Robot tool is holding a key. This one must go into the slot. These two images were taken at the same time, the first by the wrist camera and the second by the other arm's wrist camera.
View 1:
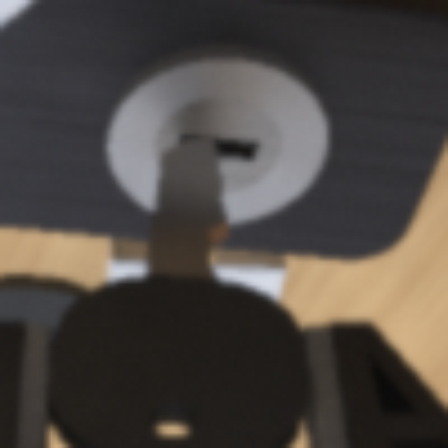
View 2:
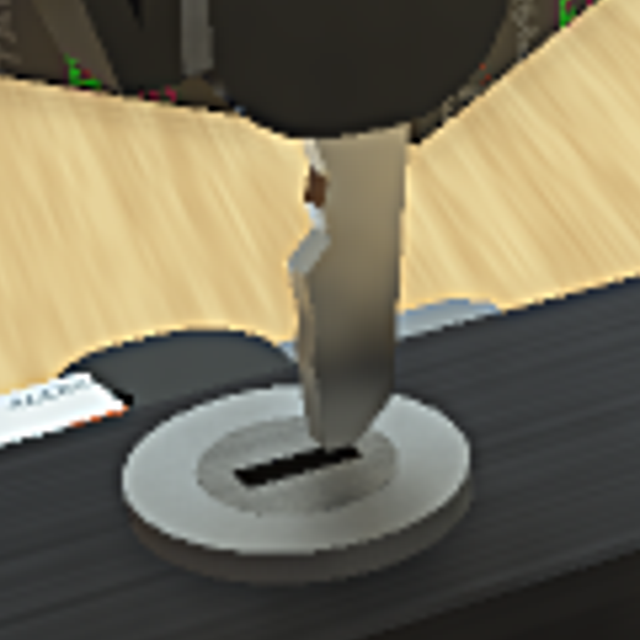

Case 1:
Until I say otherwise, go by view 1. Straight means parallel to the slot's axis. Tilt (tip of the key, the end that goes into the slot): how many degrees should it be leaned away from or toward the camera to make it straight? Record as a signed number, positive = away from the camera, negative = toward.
-7°

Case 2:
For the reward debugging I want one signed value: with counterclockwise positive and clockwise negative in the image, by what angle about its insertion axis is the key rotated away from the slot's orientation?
8°

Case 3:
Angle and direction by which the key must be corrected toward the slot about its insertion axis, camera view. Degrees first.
8° clockwise

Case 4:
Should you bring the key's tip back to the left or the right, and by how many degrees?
The left, 6°

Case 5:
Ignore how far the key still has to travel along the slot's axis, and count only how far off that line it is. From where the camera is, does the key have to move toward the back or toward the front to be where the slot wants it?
back

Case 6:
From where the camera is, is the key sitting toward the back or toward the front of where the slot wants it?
front
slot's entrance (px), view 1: (217, 147)
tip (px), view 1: (201, 146)
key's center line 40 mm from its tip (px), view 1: (173, 416)
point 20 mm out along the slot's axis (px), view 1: (227, 280)
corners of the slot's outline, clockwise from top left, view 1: (179, 133), (260, 141), (254, 161), (175, 152)
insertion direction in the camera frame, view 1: [-0.01, -0.76, 0.65]
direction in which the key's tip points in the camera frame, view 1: [0.10, -0.68, 0.73]
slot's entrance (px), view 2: (297, 464)
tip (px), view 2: (332, 440)
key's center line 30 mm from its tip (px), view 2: (350, 20)
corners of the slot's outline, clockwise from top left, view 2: (230, 472), (346, 439), (364, 456), (247, 490)
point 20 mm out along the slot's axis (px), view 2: (260, 194)
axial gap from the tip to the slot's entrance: 2.0 mm
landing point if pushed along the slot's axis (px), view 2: (336, 466)
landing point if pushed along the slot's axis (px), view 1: (200, 134)
